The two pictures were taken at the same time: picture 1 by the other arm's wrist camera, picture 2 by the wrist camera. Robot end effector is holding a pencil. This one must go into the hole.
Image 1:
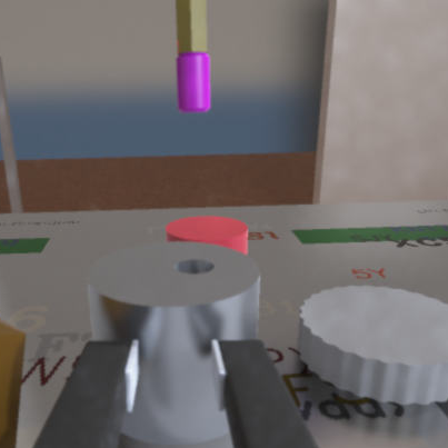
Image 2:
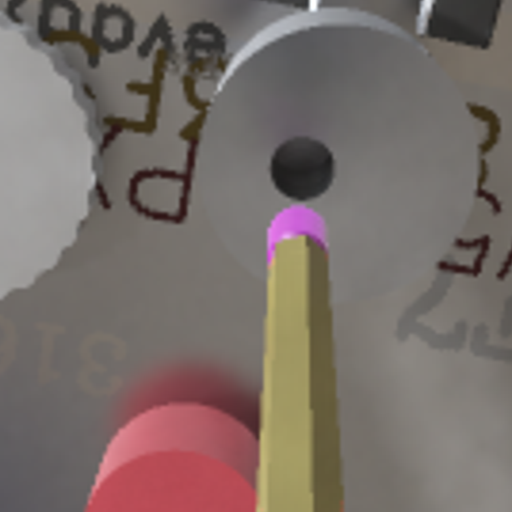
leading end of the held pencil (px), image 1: (194, 112)
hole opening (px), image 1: (194, 266)
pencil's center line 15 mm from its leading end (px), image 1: (192, 53)
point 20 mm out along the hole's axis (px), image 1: (193, 202)
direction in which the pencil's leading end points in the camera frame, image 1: [0.04, 0.96, 0.29]
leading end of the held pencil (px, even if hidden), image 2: (298, 232)
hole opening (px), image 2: (302, 168)
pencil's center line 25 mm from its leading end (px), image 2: (298, 283)
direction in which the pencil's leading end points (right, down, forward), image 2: [-0.01, -0.38, 0.93]
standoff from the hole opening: 44.8 mm
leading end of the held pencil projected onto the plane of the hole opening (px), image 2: (297, 182)
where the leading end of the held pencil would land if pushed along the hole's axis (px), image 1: (195, 263)

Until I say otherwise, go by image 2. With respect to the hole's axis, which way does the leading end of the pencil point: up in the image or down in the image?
up

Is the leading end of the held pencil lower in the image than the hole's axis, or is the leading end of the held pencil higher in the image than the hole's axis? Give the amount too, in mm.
lower, 2.6 mm

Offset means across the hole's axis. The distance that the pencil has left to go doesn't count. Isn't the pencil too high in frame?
No
